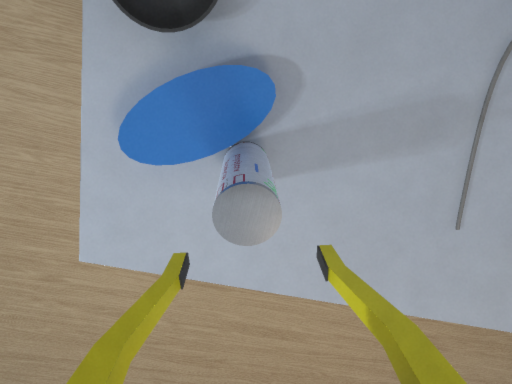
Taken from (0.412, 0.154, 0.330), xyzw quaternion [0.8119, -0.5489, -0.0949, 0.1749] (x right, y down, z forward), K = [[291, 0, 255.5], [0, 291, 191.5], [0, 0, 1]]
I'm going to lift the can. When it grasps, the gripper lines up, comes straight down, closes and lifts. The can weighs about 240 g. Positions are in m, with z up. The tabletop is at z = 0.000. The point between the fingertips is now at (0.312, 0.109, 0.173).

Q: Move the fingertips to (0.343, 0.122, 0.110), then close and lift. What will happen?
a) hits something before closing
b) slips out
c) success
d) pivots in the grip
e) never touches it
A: b

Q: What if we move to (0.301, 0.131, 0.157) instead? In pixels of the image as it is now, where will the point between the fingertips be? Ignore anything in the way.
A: (216, 243)

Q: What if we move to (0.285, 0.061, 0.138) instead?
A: (292, 272)
